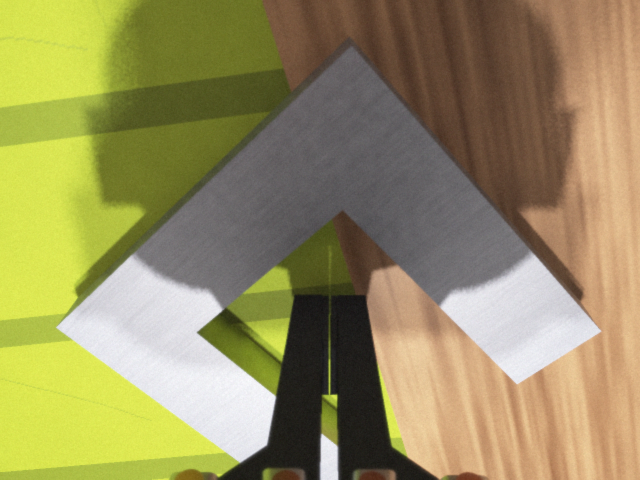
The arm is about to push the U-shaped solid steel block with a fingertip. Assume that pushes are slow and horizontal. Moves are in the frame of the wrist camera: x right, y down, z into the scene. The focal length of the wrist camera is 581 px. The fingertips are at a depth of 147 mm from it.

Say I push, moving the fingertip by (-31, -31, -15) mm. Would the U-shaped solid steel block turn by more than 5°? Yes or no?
No

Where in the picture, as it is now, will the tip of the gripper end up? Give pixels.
(193, 190)
